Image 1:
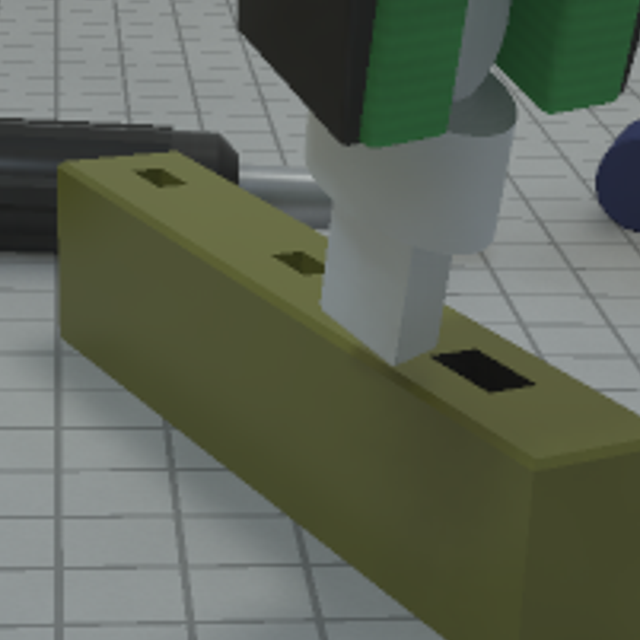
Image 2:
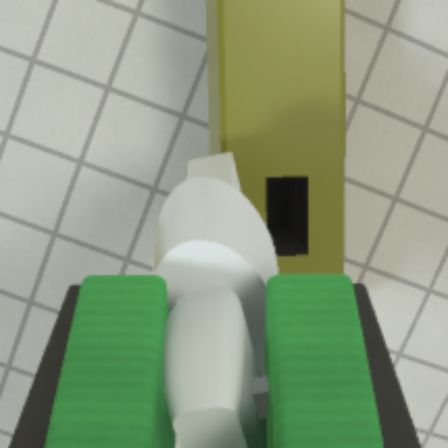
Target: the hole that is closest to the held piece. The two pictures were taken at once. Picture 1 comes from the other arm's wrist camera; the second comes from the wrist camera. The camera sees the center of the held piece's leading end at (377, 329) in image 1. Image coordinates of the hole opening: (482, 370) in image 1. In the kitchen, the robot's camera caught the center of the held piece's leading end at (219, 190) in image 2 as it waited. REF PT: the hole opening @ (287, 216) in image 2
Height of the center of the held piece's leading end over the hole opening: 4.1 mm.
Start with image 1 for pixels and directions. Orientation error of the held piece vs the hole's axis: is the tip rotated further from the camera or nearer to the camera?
further

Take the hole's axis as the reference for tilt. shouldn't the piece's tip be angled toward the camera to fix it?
yes

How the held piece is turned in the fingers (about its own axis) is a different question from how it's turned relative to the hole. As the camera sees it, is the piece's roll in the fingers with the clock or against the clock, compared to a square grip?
against the clock

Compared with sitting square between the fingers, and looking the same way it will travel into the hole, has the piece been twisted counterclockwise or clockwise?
counterclockwise

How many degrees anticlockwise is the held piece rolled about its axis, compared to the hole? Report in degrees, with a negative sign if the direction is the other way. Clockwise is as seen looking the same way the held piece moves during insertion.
12

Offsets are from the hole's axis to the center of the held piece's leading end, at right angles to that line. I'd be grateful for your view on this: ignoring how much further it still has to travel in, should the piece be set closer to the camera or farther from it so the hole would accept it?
farther

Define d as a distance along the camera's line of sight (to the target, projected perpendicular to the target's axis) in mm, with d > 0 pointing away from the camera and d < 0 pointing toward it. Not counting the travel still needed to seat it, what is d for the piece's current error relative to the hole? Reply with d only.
-1.1

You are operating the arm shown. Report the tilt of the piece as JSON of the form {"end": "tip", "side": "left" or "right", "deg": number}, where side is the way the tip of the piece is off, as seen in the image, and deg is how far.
{"end": "tip", "side": "left", "deg": 5}
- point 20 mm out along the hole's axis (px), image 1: (496, 180)
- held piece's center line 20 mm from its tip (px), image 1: (402, 162)
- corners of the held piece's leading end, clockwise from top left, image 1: (322, 310), (362, 293), (433, 348), (392, 366)
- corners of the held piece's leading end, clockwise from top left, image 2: (190, 159), (230, 151), (248, 220), (209, 227)
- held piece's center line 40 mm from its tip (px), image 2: (216, 397)
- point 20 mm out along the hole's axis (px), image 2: (313, 257)
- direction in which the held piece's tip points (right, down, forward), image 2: [0.01, -0.51, 0.86]
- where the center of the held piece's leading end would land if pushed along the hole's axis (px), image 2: (217, 184)
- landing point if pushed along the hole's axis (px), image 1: (375, 367)

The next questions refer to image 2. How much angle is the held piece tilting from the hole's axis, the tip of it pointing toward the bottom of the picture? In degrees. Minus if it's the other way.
-18
